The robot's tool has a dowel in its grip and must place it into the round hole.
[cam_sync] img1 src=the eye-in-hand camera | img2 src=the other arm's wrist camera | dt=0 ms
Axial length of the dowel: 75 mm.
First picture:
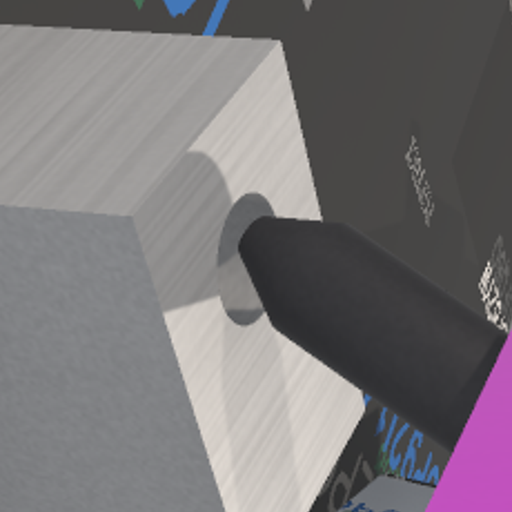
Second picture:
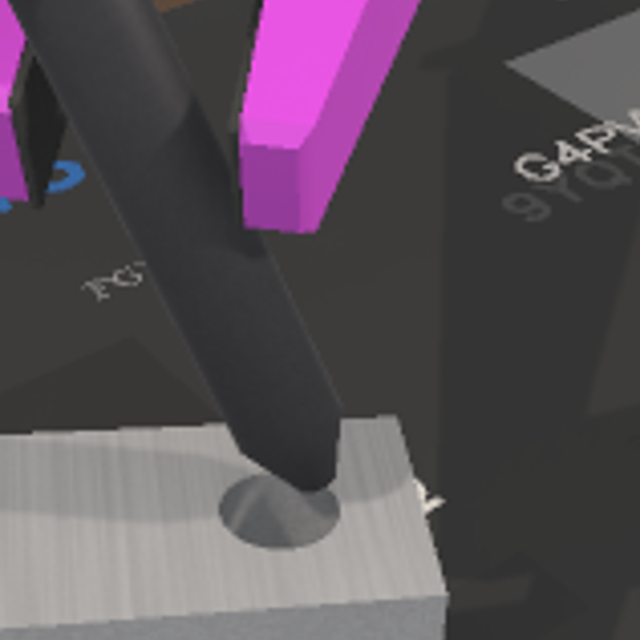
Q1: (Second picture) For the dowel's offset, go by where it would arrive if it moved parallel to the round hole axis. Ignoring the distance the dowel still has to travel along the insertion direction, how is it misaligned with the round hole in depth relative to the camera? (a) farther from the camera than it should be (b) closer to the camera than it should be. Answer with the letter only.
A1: a
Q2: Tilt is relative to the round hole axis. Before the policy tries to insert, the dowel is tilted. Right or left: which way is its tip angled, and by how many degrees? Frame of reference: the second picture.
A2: Right, 25.1 degrees
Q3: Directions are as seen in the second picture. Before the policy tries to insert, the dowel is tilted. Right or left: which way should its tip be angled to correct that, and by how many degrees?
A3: Left, 25.1 degrees
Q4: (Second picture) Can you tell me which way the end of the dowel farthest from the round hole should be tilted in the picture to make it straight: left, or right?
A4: Right
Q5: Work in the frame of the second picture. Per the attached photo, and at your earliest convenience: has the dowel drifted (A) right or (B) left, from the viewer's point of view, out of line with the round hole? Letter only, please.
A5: A
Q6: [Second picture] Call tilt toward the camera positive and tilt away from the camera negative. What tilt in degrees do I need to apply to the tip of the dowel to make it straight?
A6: -13.3°
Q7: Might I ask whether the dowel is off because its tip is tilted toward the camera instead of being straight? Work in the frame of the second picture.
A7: Yes
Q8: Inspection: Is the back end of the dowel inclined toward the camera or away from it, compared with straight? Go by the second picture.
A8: The back end is inclined 13.3° away from the camera.
